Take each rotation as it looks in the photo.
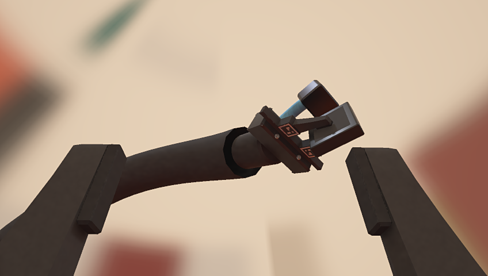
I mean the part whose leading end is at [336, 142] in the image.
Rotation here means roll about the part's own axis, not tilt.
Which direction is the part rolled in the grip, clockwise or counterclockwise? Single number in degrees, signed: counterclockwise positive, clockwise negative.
-7.1
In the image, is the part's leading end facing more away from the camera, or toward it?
Toward
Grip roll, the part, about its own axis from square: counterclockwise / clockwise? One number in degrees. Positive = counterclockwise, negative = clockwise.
-7.1
